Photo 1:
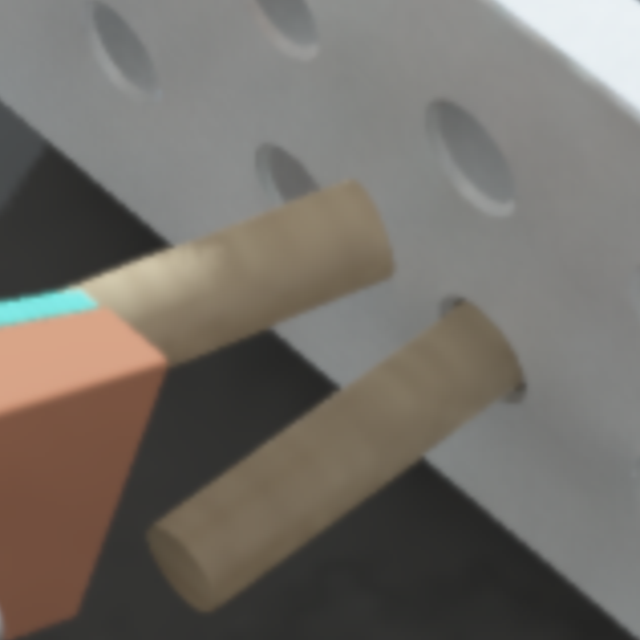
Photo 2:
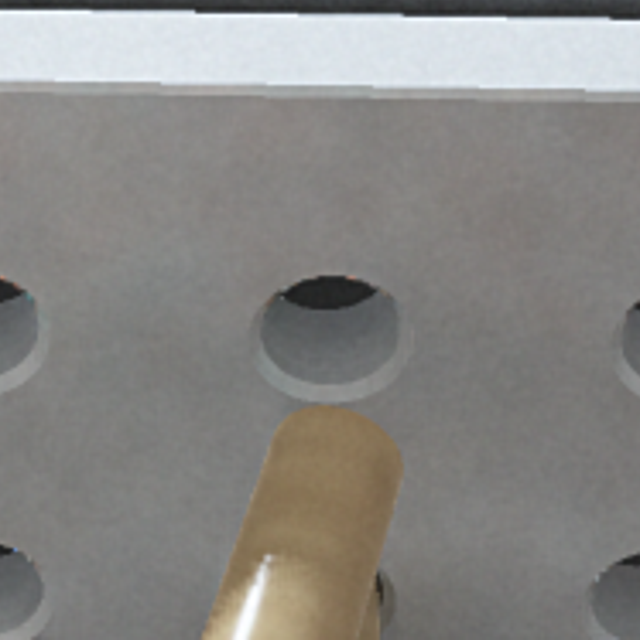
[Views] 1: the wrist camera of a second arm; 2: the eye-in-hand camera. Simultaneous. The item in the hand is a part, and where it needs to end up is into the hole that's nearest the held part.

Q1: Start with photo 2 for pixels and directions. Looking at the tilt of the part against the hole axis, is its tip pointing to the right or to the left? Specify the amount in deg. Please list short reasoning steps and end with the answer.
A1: Tip at (337, 459)
10 mm back along its center line: (286, 618)
If it were straight, that would be at (346, 628)
The difference has a component of 59.2 px to the left
At about 22.94 px/mm, that's 59.2 / 22.94 = 2.6 mm
Its tail end leans asin(2.6 / 10) = 15° that way, so its tip points to the right
Answer: right, 15 degrees
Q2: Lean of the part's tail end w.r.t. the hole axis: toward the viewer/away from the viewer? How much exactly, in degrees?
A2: toward, 2 degrees
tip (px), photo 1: (370, 228)
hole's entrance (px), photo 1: (470, 158)
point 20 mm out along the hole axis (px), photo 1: (217, 335)
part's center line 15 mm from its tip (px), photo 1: (140, 320)
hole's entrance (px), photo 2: (330, 340)
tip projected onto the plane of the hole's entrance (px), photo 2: (330, 340)
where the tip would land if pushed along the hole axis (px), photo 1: (470, 158)
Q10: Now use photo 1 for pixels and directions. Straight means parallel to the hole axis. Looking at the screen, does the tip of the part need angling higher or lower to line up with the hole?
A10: Higher
